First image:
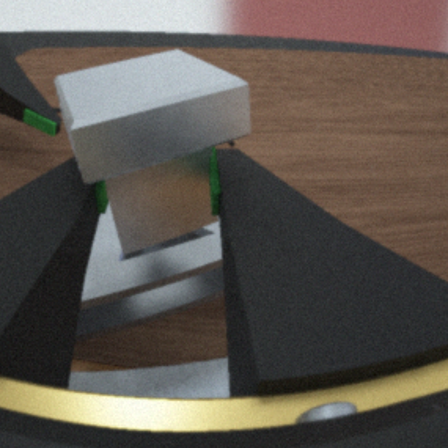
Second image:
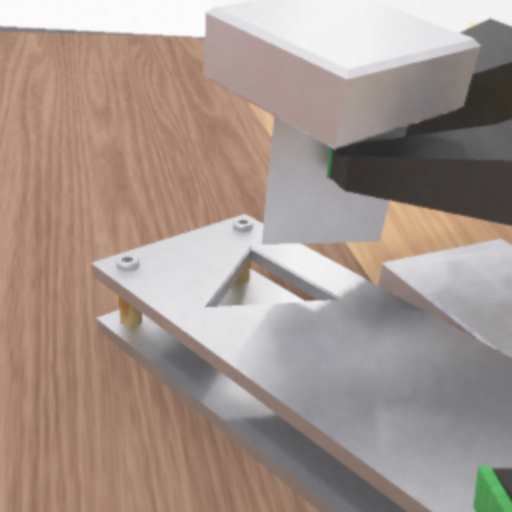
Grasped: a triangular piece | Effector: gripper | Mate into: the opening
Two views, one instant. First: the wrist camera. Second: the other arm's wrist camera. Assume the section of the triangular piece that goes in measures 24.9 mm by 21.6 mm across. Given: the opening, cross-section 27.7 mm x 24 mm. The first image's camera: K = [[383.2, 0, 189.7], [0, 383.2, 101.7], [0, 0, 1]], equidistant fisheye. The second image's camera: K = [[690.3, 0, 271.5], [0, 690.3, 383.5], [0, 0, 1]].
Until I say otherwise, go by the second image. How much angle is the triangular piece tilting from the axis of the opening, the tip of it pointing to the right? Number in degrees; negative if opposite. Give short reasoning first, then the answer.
Tip at (313, 224)
30 mm back along its center line: (336, 76)
If it were straight, that would be at (331, 71)
The difference has a component of 5.1 px to the right
At about 5.55 px/mm, that's 5.1 / 5.55 = 0.9 mm
Its top leans asin(0.9 / 30) = 2° that way, so its tip points to the left
So: -2
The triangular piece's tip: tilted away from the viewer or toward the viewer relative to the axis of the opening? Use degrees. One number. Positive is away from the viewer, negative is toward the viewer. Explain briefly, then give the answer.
Tip at (313, 224)
30 mm back along its center line: (336, 76)
If it were straight, that would be at (331, 71)
The difference has a component of 3.9 px toward the viewer
At about 1.42 px/mm, that's 3.9 / 1.42 = 2.7 mm
Its top leans asin(2.7 / 30) = 5° that way, so its tip points away from the viewer
So: 5
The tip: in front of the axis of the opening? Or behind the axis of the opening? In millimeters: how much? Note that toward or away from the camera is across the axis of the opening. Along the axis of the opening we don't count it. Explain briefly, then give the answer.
The second image: tip at (313, 224), opening at (266, 282)
The first image: tip at (161, 222), opening at (157, 229)
Let g be the gap along the axis, d the offset away from the second image's camera, and s the offset to the right in the second image
s ≈ 8.5 mm
In the second image it looks 12.7 mm out along the axis: 0.87 g + 0.49 d - 0.02 s = 12.7
In the first image it looks 1.2 mm across the axis (right is positive): 0.88 d - 0.48 s = 1.2
Solving: g = 11.4 mm, d = 6.0 mm
So: Behind, 6.0 mm
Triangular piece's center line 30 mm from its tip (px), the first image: (143, 115)
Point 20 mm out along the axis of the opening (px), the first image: (154, 173)
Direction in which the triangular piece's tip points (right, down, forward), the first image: [0.10, 0.93, 0.36]
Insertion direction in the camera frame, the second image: [-0.07, 0.79, 0.61]
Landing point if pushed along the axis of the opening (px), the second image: (307, 272)
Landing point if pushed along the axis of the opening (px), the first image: (163, 253)
